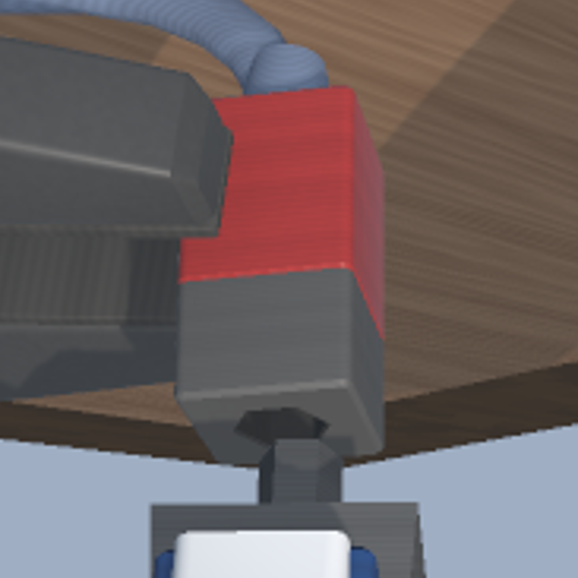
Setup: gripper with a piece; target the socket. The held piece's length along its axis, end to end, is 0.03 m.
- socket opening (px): (281, 428)
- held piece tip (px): (301, 458)
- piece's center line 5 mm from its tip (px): (298, 519)
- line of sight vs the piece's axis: 57 degrees
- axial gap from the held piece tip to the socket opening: 3 mm
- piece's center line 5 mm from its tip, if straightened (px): (300, 524)
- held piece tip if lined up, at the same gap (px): (281, 465)
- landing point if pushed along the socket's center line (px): (302, 420)
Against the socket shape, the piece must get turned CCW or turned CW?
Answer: CCW
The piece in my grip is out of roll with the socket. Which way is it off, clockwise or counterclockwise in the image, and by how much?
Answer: Clockwise, by 7°.
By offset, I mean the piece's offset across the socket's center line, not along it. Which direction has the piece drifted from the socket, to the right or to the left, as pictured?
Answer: It has drifted to the right.
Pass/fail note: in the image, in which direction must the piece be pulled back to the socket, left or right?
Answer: Left
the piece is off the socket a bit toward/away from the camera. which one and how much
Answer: toward, 1 mm
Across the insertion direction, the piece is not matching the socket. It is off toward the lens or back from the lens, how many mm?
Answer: Toward the lens, 1 mm.
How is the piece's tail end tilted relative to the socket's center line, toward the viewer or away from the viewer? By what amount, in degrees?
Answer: 8 degrees toward
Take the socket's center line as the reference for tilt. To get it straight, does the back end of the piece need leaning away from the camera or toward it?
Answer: Away from the camera
